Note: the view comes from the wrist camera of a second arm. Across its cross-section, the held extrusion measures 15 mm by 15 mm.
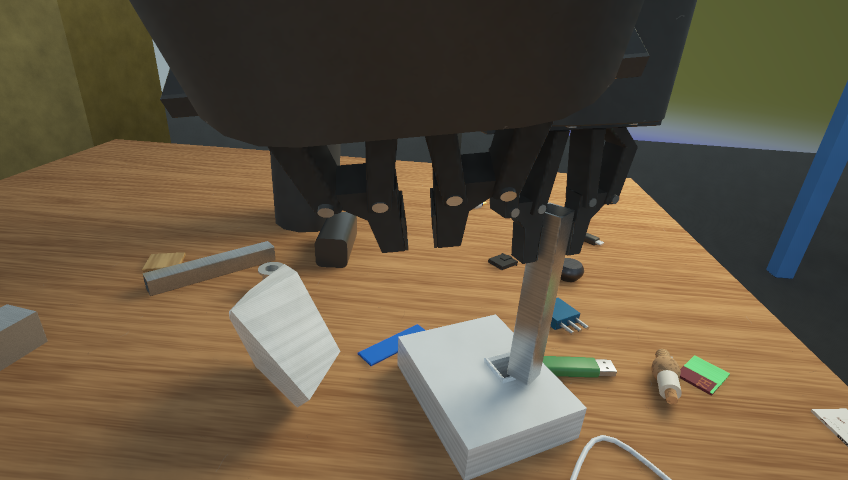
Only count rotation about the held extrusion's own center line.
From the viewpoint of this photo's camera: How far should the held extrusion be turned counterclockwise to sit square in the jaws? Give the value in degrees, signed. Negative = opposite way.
-24

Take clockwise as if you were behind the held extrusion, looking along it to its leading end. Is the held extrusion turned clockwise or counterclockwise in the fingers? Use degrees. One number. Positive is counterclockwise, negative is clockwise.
24

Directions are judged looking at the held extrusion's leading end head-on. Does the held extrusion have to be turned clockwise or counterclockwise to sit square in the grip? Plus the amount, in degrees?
counterclockwise, 24°

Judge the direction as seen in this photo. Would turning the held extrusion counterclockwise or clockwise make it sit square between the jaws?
clockwise
